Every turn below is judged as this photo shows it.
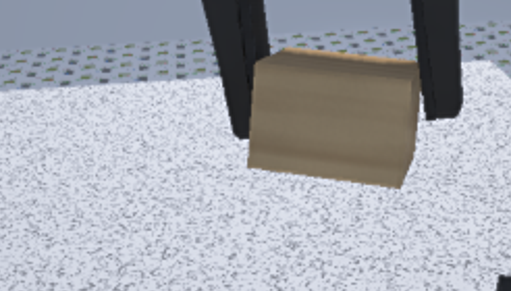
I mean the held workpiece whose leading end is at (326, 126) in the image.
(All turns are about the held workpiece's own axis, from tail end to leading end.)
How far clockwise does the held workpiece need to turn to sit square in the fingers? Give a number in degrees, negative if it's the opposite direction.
-13
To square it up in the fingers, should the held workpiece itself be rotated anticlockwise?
Yes
